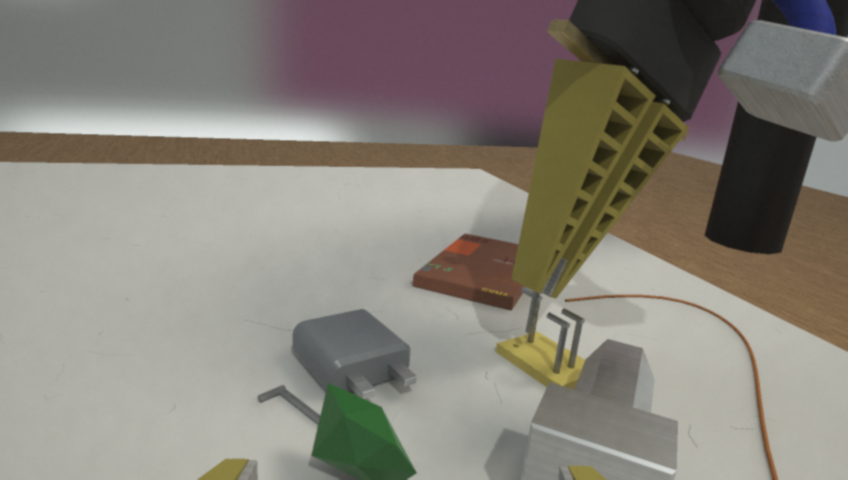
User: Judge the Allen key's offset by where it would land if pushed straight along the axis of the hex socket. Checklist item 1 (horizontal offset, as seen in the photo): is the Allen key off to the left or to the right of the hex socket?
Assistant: Right

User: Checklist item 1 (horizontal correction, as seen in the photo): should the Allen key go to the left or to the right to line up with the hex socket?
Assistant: Left

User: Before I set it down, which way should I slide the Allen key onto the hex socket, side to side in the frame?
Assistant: Left

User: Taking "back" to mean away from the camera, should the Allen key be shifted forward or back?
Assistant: back

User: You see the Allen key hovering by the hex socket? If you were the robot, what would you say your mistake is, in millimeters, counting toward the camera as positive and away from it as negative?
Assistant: +3.9 mm

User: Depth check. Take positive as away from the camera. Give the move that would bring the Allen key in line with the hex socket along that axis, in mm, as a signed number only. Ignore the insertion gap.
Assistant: +3.9
